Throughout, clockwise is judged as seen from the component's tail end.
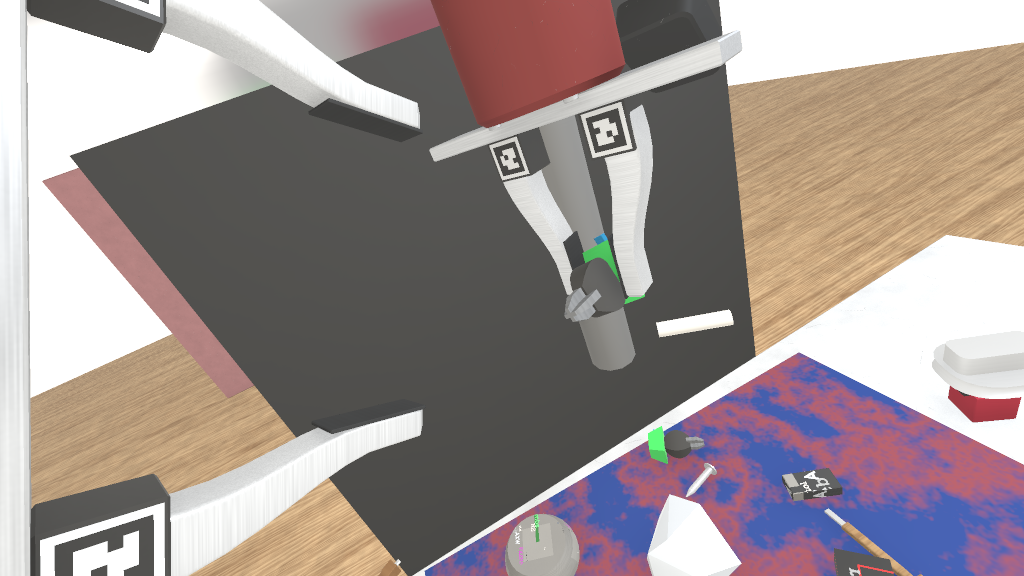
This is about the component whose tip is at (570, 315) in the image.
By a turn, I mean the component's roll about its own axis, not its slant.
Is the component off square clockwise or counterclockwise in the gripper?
clockwise
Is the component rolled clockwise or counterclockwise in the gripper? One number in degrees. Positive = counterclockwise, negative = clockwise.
-21
